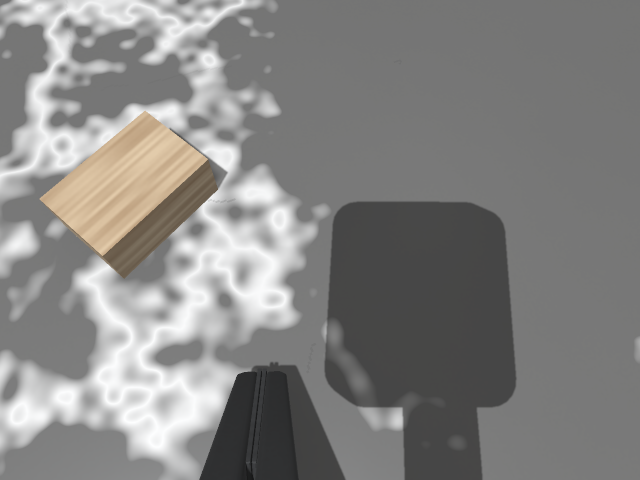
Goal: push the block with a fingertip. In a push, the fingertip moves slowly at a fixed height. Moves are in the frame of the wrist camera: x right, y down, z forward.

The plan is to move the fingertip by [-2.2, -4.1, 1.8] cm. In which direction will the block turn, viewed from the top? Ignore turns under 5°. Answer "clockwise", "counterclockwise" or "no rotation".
counterclockwise

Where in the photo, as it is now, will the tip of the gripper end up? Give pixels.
[174, 187]

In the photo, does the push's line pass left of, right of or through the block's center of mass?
Right of it

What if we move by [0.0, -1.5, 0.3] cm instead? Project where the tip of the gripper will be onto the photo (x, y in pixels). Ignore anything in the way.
[264, 307]

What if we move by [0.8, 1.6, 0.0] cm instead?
[304, 465]
